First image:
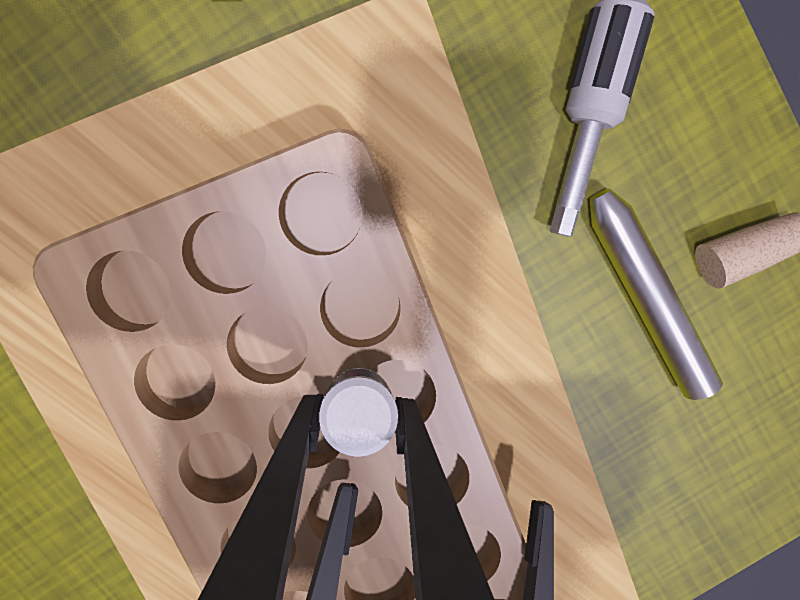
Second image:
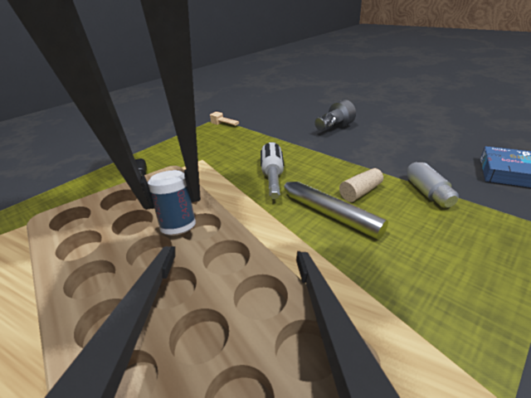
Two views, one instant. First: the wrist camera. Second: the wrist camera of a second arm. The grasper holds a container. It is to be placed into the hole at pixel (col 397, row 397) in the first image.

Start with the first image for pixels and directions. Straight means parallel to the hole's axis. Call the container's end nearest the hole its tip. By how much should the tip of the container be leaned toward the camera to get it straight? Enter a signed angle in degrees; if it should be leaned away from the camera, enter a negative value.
13°
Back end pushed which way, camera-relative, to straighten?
Away from the camera.
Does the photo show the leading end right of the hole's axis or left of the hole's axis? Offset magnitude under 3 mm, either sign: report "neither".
Left
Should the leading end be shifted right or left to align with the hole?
Right
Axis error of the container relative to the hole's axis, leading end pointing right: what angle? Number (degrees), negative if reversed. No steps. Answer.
-2
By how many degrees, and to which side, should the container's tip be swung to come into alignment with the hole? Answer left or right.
2 degrees, right
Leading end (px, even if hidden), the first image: (358,400)
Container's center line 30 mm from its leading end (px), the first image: (358,415)
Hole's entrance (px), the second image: (200,226)
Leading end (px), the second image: (178,228)
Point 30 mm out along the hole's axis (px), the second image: (190,186)
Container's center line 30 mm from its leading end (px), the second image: (168,182)
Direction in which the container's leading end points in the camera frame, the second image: [0.10, 0.92, 0.38]
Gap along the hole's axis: 2 mm
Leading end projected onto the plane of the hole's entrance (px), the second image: (179,230)
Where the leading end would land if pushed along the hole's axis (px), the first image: (358,397)
